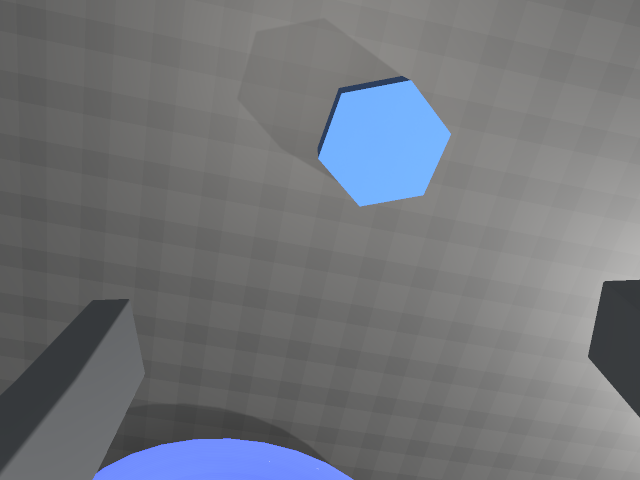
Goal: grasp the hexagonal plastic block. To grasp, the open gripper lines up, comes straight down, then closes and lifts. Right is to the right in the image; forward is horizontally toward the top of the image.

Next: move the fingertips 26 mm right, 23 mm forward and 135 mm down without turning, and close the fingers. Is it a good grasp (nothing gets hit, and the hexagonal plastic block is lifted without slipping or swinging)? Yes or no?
Yes
